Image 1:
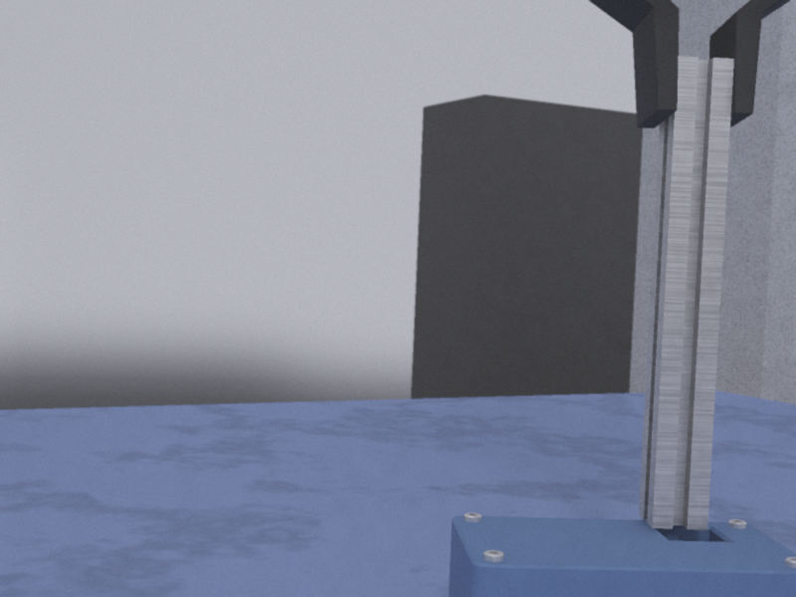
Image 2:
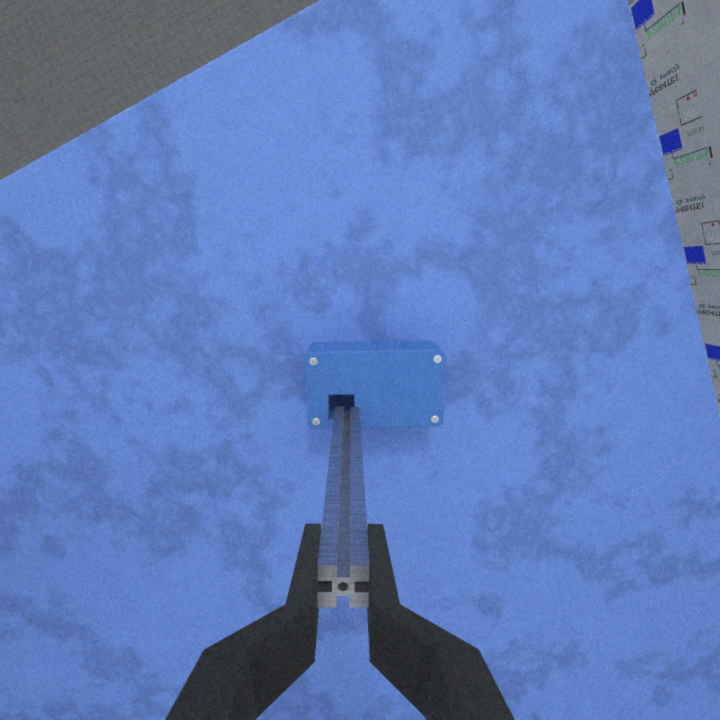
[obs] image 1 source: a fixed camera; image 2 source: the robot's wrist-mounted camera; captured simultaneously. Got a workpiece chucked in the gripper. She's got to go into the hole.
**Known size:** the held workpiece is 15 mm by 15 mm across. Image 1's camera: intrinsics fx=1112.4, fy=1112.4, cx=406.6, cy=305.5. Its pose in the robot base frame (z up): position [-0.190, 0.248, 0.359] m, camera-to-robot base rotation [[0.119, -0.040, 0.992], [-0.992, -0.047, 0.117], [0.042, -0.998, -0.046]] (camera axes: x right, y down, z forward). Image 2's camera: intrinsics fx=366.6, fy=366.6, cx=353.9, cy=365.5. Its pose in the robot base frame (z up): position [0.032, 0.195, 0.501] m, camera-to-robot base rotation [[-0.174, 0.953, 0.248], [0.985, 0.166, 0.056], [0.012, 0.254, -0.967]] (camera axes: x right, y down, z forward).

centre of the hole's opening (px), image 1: [691, 532]
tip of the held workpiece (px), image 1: [672, 522]
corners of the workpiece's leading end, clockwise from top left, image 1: [638, 515], [691, 516], [707, 530], [652, 528]
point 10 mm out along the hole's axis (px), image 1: [693, 496]
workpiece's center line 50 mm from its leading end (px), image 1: [682, 341]
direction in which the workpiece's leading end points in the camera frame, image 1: [-0.04, 1.00, 0.05]
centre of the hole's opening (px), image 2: [341, 407]
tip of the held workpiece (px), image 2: [346, 418]
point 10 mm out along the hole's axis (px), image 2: [341, 413]
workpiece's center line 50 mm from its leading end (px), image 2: [346, 457]
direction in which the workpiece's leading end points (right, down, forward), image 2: [-0.01, -0.25, 0.97]
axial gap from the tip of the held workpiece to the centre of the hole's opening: 1.2 mm
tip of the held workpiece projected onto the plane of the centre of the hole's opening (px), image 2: [346, 417]
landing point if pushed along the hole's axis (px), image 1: [671, 526]

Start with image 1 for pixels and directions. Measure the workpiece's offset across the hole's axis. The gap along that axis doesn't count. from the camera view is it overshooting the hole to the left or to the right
to the left

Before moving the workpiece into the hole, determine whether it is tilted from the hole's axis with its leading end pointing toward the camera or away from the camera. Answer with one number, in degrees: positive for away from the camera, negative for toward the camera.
0

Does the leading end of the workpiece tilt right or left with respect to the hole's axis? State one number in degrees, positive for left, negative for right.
0

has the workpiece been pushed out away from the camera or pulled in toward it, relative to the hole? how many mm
pushed out away from the camera, 5.2 mm

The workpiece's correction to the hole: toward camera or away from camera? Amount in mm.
Toward camera, 5.2 mm.

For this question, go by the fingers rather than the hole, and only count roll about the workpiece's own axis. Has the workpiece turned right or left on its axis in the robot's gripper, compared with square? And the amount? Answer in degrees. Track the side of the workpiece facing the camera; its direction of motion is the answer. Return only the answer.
0 degrees
